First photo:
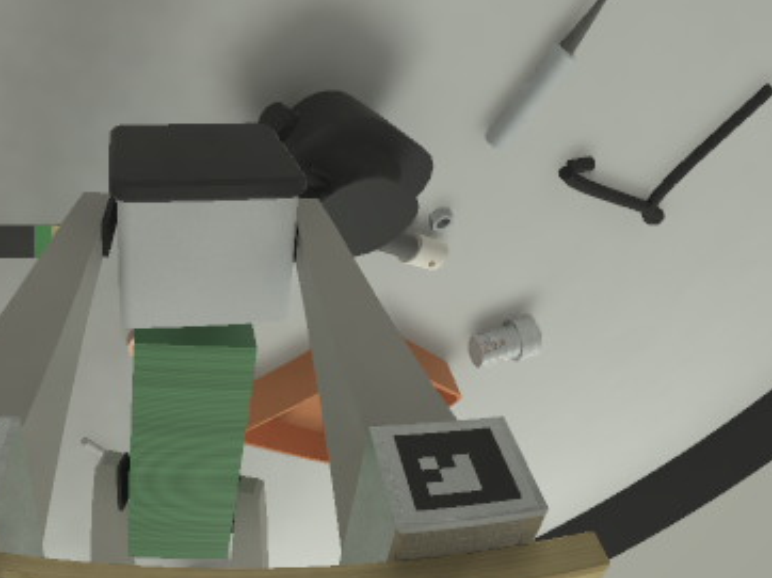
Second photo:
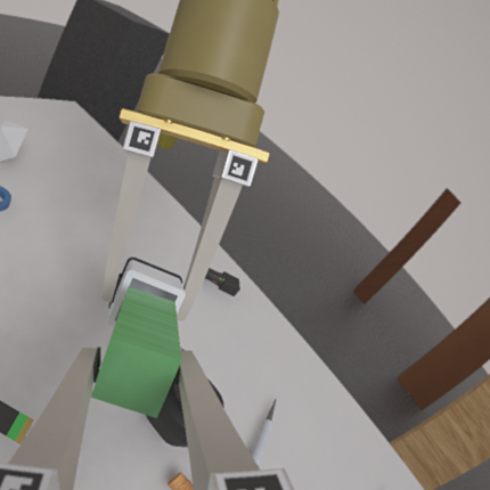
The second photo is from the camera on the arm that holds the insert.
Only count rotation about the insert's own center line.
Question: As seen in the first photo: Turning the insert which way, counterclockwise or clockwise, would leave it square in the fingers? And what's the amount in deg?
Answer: clockwise, 17 degrees
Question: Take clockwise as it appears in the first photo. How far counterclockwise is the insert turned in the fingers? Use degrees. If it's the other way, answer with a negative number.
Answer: 17
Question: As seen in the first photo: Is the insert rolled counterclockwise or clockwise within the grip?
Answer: counterclockwise
